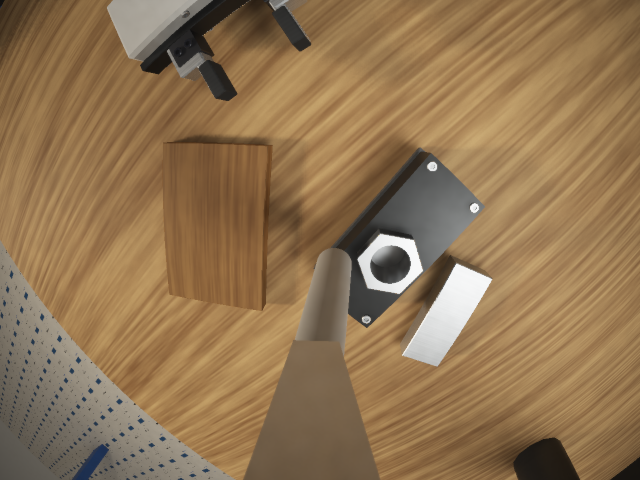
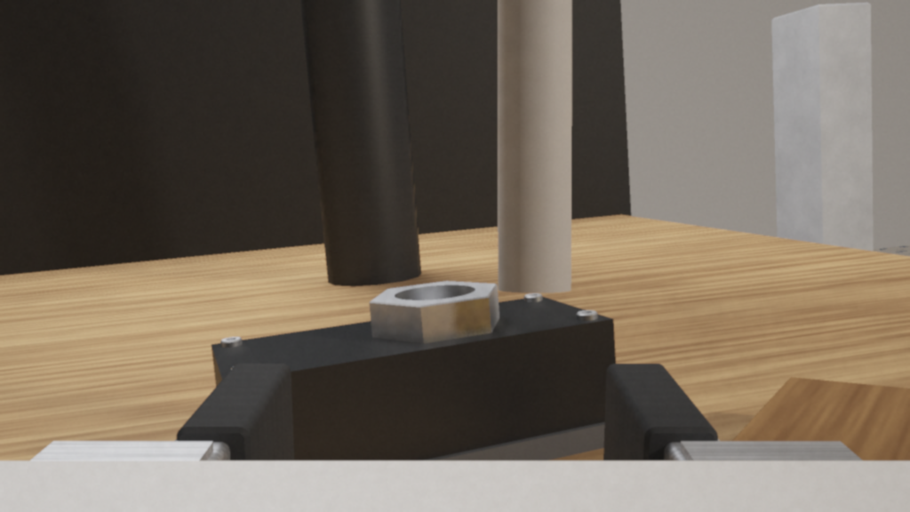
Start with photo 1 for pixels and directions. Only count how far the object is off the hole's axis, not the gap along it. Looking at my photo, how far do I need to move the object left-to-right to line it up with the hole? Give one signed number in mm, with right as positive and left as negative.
+32.4 mm

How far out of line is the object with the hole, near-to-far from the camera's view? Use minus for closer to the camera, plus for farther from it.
-3.3 mm

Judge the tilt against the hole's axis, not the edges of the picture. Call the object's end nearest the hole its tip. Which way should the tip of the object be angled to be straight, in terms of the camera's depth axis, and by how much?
Away from the camera, 6°

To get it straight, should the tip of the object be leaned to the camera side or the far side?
Lean it 6° to the far side.

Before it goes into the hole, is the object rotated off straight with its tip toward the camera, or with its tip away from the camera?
It's rotated with its tip toward the camera.

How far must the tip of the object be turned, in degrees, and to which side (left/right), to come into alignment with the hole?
2 degrees, left

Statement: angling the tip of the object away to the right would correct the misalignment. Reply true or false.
false
